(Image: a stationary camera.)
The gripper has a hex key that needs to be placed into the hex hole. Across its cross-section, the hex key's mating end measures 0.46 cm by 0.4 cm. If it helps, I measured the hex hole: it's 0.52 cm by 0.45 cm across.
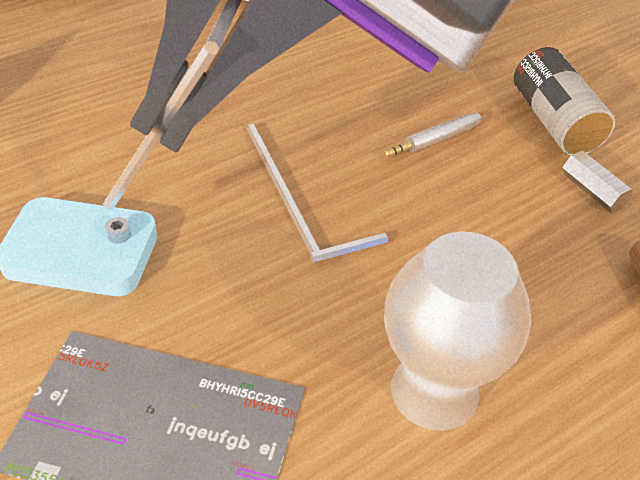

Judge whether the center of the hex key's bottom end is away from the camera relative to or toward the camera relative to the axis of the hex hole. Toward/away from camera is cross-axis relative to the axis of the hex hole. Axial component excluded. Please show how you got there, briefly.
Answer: Tip at (108, 205), hex hole at (116, 225)
Gap along the axis ≈ 13.9 mm
Pushed straight in, it lands at (114, 231)
Its miss has a component of 5.6 px toward the camera
Scale that way ≈ 1.89 px/mm
Offset = 5.6 / 1.89 = 3.0 mm
=> toward

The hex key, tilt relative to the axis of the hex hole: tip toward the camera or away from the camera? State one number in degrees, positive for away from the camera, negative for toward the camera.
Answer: 15

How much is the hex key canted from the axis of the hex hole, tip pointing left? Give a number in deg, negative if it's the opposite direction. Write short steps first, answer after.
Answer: Tip at (108, 205)
50 mm back along its center line: (165, 117)
If it were straight, that would be at (81, 91)
The difference has a component of 75.3 px right
At about 3.23 px/mm, that's 75.3 / 3.23 = 23.3 mm
Its tail end leans asin(23.3 / 50) = 28° that way, so its tip points left
=> 28

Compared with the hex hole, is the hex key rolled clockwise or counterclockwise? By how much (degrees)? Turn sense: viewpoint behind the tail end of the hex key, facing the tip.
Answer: 0 degrees
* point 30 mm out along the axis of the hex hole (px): (102, 165)
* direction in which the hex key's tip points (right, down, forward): [-0.55, 0.53, 0.65]
